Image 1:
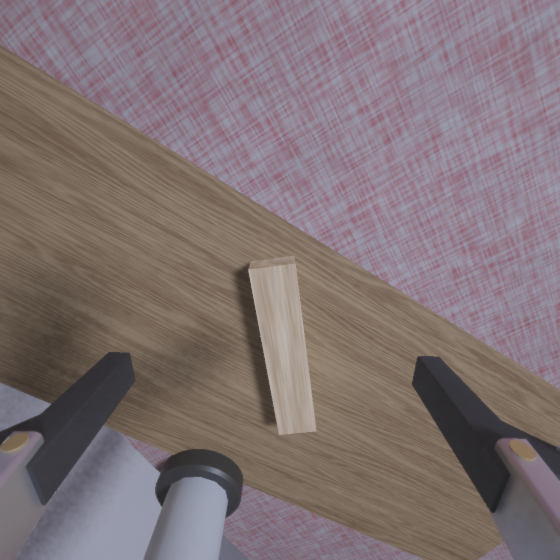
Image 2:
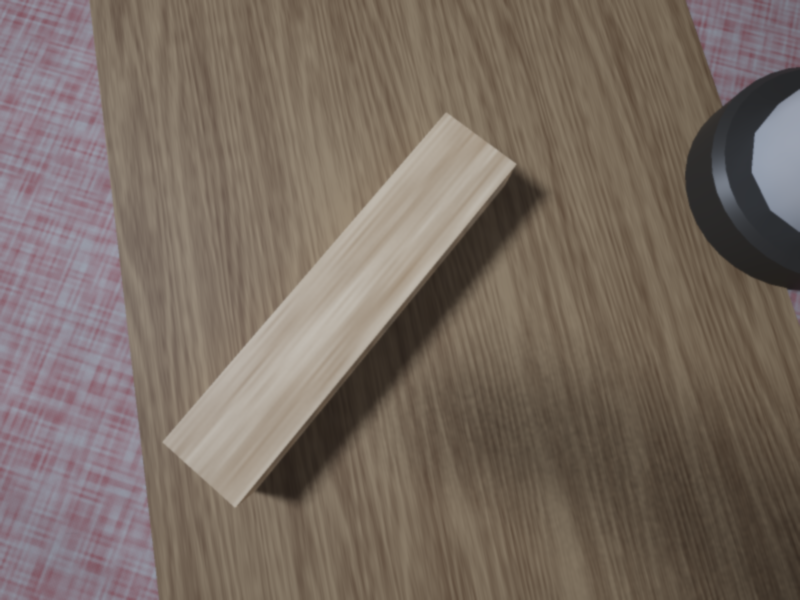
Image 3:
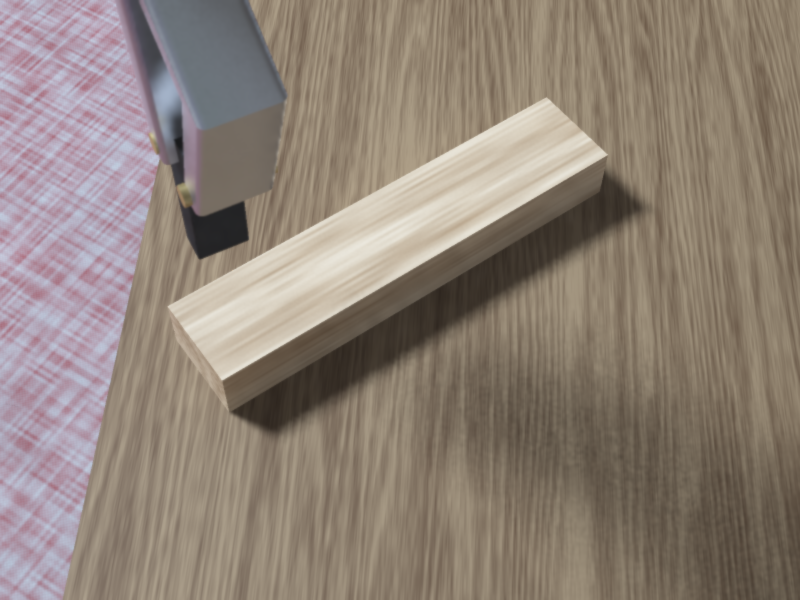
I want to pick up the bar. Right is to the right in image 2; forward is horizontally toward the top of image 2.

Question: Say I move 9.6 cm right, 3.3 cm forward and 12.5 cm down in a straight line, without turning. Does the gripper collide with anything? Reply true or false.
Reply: true
